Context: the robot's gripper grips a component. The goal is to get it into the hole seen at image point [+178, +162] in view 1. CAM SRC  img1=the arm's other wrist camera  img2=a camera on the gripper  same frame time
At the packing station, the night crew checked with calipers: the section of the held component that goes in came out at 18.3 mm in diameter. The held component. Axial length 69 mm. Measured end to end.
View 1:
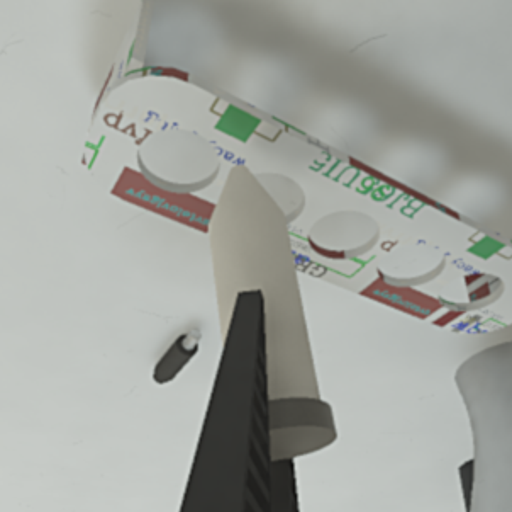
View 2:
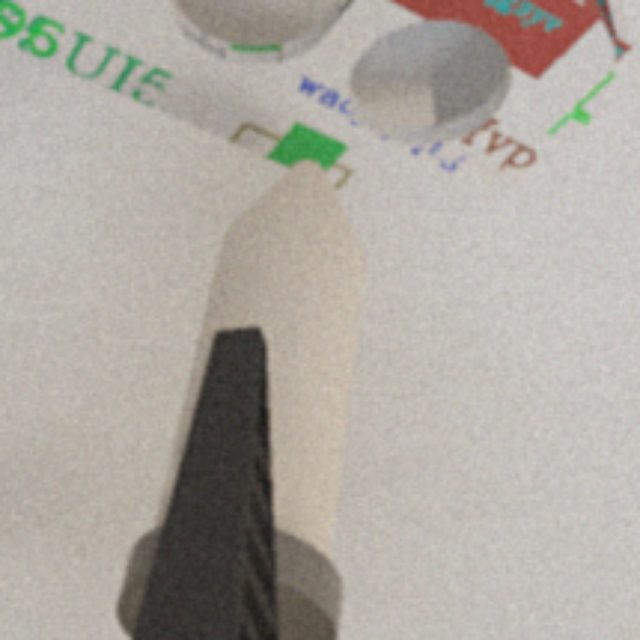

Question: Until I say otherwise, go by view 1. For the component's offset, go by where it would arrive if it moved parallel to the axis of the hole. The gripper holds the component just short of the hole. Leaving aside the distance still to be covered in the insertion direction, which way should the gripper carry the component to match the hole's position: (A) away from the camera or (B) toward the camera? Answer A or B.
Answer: A
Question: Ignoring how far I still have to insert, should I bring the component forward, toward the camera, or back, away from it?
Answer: I should bring it back.
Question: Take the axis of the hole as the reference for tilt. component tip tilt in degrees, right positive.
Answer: -9
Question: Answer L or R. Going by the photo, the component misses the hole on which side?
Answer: R
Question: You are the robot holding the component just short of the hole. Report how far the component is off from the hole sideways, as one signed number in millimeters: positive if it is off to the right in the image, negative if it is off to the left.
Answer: +15.3 mm
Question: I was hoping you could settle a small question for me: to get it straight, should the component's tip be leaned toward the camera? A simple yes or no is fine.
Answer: No
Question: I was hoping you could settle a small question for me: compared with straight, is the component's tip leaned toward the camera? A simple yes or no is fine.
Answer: Yes
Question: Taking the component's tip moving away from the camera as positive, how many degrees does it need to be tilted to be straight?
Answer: 5°
